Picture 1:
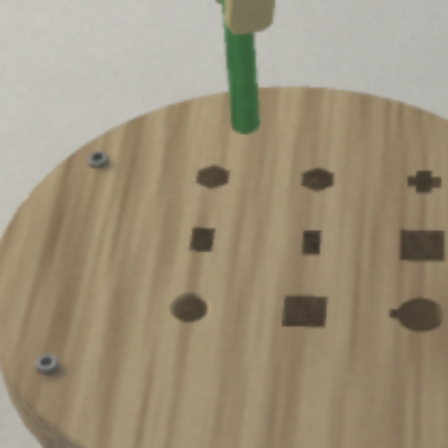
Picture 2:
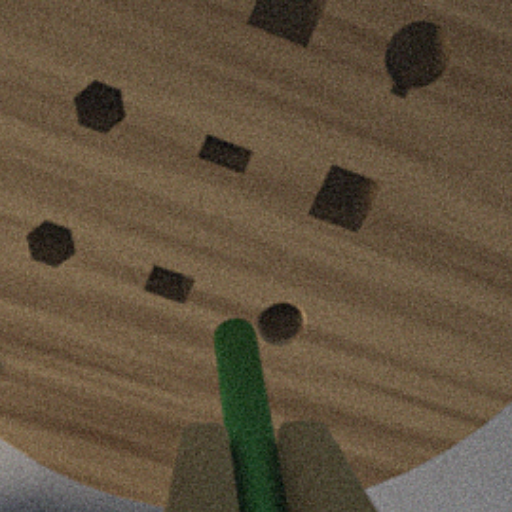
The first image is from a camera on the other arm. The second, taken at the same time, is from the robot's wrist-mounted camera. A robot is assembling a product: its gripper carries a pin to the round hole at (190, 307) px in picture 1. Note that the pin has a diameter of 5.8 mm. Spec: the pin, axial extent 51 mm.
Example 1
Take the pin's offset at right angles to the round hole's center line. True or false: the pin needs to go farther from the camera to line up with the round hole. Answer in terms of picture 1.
False
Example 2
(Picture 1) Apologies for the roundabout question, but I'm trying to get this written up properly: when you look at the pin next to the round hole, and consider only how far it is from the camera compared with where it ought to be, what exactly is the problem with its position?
It's too far from the camera
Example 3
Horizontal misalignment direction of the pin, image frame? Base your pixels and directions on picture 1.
right
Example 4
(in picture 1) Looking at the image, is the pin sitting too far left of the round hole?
No
